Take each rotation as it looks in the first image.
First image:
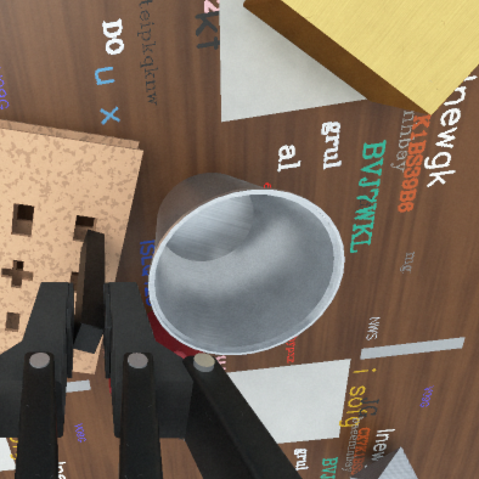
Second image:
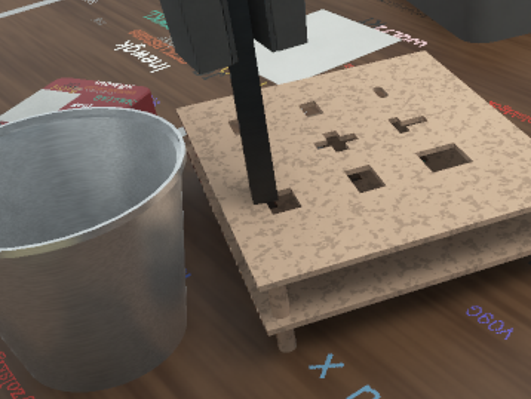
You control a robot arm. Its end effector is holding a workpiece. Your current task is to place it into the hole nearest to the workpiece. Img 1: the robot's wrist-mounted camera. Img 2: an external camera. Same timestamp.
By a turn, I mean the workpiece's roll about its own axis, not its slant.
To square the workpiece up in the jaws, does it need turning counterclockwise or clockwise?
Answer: Counterclockwise

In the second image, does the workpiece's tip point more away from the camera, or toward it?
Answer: Away
